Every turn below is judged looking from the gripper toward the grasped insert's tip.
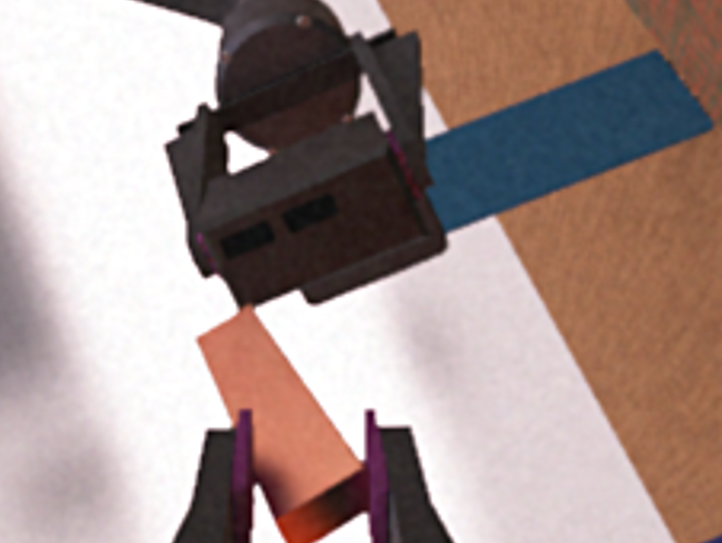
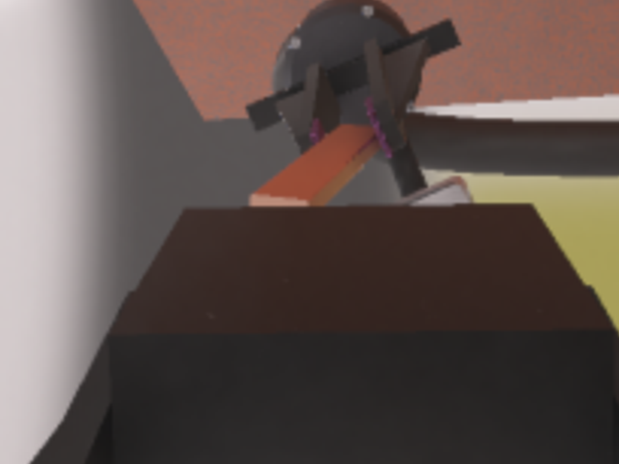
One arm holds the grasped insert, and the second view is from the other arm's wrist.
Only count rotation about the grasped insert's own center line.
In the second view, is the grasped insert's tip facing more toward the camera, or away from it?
Toward
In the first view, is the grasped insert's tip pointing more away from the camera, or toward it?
Away
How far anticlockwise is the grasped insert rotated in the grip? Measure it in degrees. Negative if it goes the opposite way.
+25
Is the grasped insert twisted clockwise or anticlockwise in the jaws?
Anticlockwise
